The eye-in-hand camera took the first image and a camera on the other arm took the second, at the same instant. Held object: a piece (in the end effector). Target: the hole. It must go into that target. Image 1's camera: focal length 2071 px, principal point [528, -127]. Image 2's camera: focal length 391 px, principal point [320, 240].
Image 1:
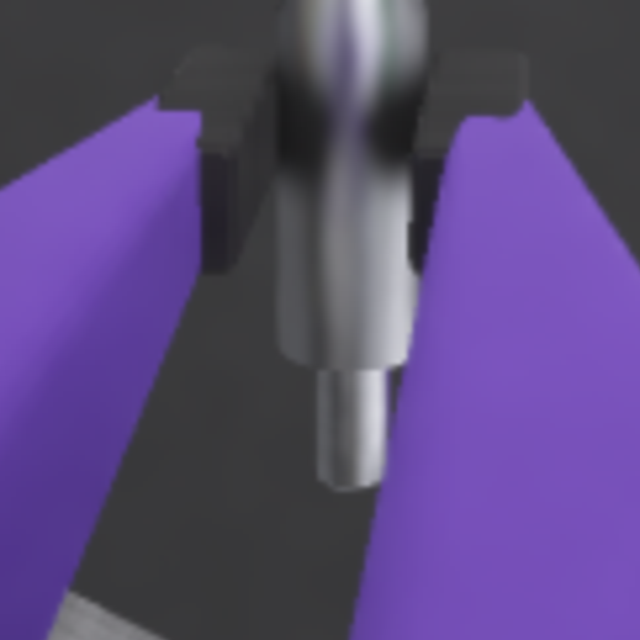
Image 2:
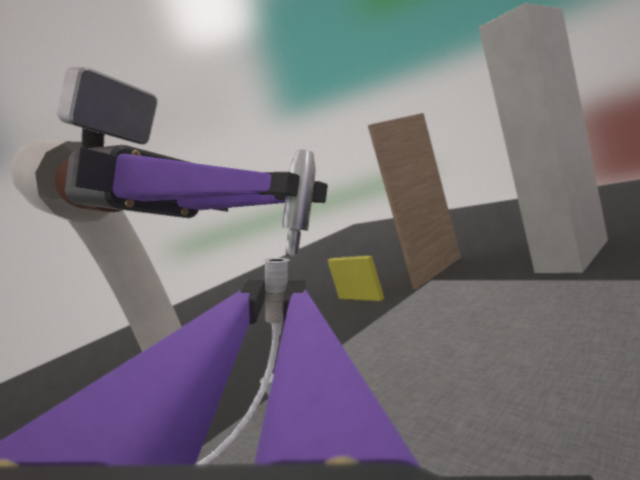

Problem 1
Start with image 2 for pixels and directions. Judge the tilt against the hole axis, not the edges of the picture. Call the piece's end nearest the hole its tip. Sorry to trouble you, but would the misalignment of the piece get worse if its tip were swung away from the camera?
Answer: No

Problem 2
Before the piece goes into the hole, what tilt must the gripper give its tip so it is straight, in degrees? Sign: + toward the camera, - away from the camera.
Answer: -7°

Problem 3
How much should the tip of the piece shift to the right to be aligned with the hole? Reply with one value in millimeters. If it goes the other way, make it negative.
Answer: -6.1

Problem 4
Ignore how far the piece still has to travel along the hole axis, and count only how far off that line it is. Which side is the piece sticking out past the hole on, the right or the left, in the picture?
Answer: right

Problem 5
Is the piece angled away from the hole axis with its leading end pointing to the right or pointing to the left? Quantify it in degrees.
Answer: left, 8 degrees

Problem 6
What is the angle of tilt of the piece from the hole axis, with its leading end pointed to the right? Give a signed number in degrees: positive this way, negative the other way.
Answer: -8

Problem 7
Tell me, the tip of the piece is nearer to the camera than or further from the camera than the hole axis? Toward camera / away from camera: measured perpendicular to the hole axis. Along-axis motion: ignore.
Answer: further

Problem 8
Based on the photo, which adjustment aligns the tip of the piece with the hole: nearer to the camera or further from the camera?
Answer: nearer
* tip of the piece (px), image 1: [353, 481]
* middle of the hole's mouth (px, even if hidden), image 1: [475, 505]
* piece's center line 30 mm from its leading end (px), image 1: [353, 92]
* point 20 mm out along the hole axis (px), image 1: [525, 257]
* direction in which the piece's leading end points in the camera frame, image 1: [-0.02, 0.99, 0.17]
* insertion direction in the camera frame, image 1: [-0.19, 0.96, 0.18]
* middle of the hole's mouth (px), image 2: [276, 260]
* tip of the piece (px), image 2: [291, 255]
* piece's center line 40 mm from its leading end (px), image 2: [304, 158]
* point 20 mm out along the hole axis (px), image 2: [275, 209]
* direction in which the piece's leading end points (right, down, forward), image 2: [-0.13, 0.99, 0.00]
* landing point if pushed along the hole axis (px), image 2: [291, 257]
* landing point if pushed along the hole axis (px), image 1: [351, 487]
